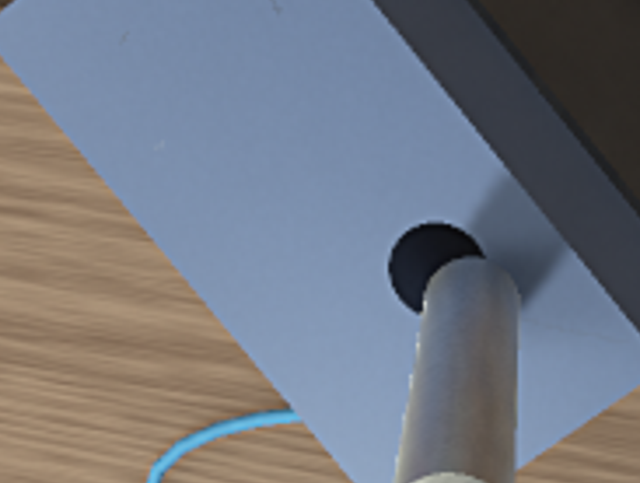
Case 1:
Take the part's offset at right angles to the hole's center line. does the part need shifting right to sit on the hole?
no

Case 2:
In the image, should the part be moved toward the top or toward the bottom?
Top

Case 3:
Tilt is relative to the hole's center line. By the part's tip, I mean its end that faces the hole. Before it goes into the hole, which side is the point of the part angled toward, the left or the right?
It's angled toward the left.

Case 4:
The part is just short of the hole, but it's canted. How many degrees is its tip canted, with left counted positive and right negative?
+9°

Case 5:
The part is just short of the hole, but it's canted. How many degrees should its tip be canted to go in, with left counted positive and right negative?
-9°

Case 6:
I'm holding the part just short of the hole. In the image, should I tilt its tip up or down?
Down

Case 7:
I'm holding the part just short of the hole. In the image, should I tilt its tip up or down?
Down
